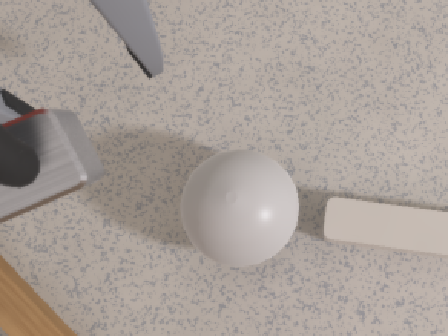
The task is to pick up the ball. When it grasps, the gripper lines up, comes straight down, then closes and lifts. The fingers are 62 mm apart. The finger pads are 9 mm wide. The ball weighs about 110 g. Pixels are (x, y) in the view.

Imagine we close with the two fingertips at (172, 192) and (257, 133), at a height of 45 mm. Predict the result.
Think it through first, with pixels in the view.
Way in: clear.
The fingers overlap it by 16 mm from their tips.
They meet a corner or a slope.
That's too steep for friction to hold.
Answer: It slips out as the fingers close.
